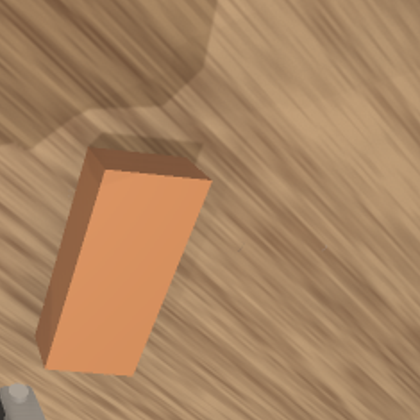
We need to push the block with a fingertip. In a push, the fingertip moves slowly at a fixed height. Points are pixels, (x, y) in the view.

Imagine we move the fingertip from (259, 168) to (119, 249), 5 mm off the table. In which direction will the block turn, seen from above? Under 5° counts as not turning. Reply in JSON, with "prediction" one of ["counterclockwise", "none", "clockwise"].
{"prediction": "counterclockwise"}
